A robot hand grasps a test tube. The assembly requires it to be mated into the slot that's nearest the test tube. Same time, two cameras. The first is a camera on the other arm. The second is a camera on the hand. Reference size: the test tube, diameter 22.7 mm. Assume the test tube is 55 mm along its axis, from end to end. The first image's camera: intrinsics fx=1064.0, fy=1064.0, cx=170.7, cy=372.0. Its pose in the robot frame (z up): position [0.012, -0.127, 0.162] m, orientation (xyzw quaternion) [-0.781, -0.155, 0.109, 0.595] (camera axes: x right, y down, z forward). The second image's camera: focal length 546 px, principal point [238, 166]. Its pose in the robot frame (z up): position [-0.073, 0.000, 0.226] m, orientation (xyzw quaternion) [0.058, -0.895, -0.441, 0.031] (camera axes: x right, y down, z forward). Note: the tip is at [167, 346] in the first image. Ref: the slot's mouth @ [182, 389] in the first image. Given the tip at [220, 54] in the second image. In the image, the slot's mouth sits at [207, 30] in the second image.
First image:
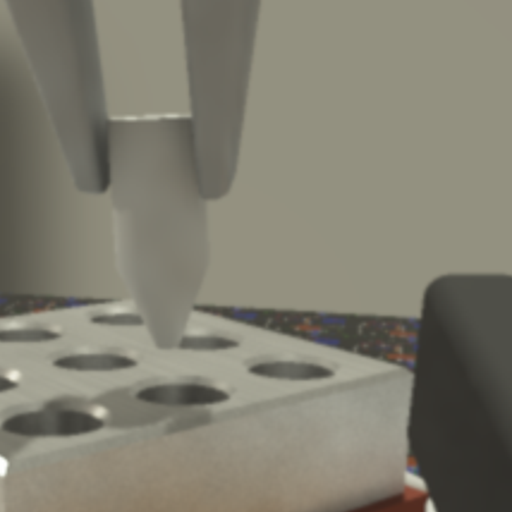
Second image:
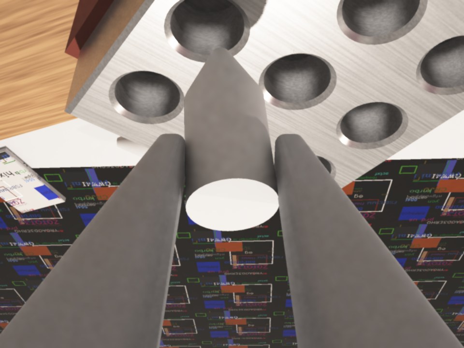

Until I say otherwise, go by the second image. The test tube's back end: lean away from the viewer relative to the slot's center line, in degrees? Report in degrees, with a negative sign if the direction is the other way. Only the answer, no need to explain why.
0

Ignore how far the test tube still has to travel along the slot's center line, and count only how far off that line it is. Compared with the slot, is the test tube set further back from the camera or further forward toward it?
Further back

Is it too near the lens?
No

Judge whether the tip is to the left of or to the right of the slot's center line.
right

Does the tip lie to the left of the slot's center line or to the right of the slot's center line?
right

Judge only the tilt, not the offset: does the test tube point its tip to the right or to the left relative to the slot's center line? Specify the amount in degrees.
4° left

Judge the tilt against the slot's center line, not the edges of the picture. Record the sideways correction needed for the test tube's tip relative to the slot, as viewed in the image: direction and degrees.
Right, 4°

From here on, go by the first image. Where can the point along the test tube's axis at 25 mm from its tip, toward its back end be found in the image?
[161, 245]

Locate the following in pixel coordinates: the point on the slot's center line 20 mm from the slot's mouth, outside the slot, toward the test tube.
[184, 310]

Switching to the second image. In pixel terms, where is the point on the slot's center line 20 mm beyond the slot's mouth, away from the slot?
[205, 73]

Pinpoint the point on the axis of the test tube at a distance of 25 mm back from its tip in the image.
[225, 114]

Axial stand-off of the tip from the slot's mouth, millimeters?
10.5 mm

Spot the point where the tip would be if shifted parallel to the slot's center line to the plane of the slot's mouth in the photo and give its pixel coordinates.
[220, 32]

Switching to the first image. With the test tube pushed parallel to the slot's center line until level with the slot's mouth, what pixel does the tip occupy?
[166, 387]
